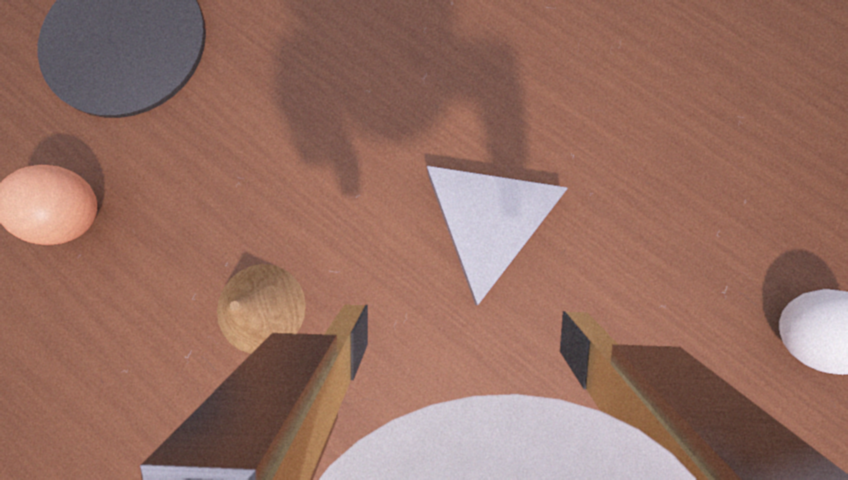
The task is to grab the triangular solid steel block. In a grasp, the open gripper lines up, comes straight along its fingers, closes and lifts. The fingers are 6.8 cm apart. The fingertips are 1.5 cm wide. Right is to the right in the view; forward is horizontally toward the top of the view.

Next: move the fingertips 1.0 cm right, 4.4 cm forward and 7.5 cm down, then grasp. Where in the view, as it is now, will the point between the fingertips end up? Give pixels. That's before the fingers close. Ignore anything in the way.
(472, 242)

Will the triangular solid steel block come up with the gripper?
No
